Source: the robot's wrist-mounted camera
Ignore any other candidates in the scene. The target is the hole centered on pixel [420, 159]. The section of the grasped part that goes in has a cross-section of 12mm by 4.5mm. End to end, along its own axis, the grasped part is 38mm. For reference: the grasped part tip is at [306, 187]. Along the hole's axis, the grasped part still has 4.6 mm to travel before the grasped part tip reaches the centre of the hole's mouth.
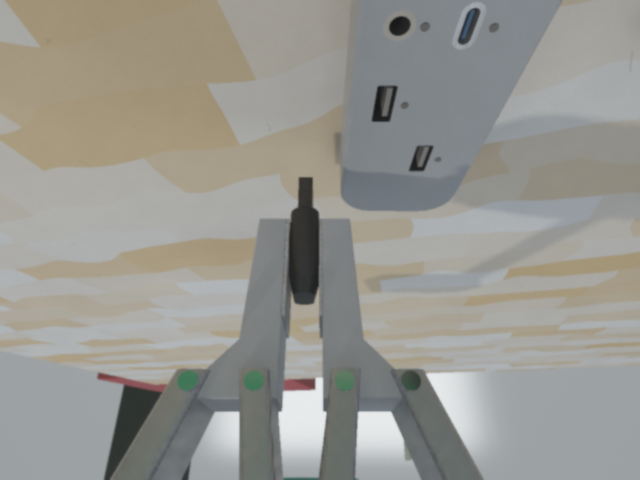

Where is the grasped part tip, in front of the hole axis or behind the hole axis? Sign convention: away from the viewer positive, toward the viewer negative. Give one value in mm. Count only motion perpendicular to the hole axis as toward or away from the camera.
4

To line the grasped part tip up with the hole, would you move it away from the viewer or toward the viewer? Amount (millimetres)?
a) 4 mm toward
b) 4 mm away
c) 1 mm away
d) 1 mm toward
a

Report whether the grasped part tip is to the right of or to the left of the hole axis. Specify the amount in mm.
37 mm left

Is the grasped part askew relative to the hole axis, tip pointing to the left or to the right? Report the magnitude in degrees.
0°

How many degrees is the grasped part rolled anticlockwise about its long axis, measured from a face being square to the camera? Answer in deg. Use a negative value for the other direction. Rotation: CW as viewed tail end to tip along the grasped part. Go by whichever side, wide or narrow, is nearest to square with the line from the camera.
3
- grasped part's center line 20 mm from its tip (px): [305, 241]
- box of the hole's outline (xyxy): [408, 145, 434, 171]
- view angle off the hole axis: 53°
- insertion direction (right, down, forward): [0.00, -0.89, 0.46]
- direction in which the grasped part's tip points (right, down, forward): [0.00, -0.89, 0.46]
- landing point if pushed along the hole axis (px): [306, 175]
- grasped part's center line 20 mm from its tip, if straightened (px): [305, 241]
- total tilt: 0°
